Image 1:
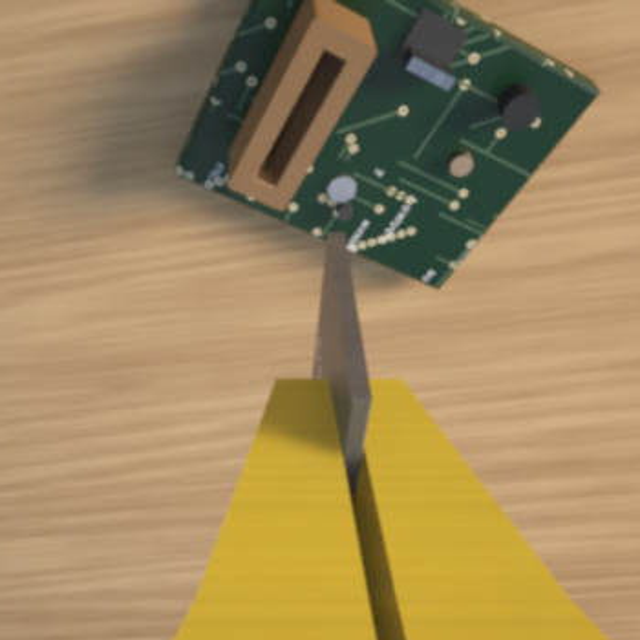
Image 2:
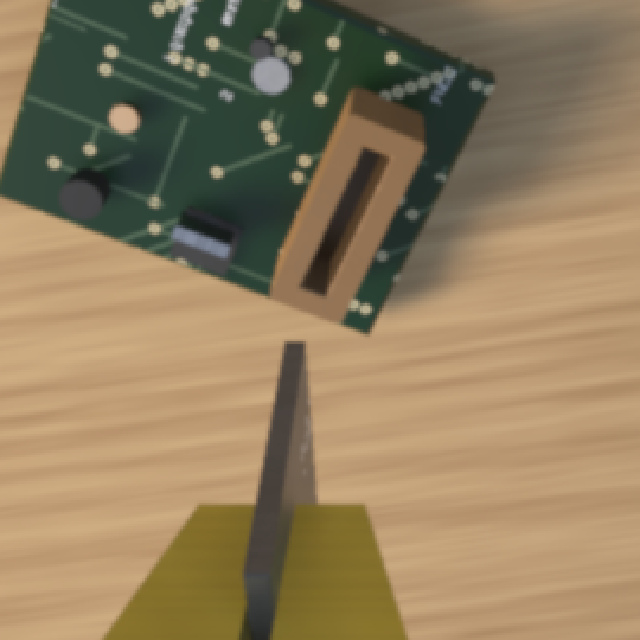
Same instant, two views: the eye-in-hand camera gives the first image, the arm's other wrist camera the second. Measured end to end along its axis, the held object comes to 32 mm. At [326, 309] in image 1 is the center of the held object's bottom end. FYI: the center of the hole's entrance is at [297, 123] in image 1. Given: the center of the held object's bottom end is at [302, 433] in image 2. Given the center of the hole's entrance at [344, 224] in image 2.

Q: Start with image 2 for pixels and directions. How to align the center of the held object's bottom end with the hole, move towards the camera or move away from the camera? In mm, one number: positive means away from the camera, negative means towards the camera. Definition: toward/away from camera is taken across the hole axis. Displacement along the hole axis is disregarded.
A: 0.4
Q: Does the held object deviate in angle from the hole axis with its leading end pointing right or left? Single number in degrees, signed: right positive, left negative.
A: 0
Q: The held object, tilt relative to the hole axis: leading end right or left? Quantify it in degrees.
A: 0 deg
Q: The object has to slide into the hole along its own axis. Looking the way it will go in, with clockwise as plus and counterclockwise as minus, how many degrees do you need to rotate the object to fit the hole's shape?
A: +25°
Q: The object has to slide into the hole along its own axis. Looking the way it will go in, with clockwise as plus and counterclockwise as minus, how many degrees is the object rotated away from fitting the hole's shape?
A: -25°
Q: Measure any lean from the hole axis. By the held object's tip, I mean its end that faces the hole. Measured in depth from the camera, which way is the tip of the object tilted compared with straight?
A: Toward the camera
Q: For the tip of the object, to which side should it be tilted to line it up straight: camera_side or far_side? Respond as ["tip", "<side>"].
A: ["tip", "far_side"]
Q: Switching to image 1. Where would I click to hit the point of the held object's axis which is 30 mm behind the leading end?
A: [345, 470]
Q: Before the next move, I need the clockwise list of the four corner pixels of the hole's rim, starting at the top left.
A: [323, 50], [346, 61], [274, 187], [254, 178]
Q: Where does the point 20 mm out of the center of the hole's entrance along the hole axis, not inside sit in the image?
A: [302, 177]
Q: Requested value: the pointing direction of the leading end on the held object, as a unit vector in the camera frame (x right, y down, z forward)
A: [0.03, -0.70, 0.71]
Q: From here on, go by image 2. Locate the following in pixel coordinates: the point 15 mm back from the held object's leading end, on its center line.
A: [289, 532]
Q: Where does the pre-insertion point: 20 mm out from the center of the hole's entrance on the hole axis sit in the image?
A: [337, 284]
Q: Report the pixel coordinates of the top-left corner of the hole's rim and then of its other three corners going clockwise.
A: [364, 146], [391, 158], [326, 297], [300, 287]
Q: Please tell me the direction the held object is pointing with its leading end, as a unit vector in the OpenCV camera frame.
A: [-0.02, -0.48, 0.88]
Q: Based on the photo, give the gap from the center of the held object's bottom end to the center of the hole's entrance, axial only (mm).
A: 55.1 mm
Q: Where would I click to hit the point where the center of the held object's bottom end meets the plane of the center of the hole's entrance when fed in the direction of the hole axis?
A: [333, 220]
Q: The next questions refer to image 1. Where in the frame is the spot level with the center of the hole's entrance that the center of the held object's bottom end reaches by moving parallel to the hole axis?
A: [306, 126]
